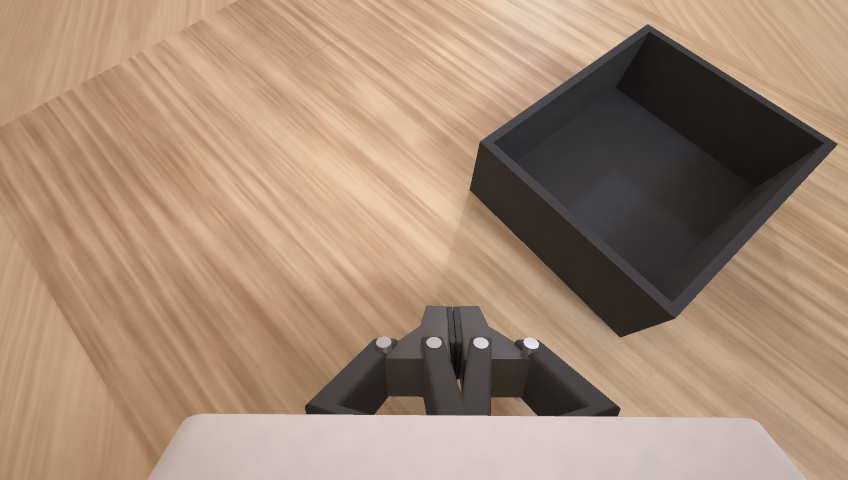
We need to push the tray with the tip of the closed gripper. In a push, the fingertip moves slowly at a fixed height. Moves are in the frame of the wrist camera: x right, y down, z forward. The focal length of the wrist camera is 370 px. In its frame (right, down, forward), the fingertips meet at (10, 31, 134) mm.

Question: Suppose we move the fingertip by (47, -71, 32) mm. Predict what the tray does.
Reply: It slides, and turns clockwise by about 5° (seen from above).

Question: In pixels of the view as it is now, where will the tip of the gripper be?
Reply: (552, 150)

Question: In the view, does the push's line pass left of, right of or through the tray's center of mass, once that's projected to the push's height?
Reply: Left of it

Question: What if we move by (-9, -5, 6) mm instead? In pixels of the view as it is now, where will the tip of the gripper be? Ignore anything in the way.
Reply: (425, 308)

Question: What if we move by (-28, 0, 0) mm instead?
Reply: (373, 324)

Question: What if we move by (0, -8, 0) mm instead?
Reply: (451, 301)
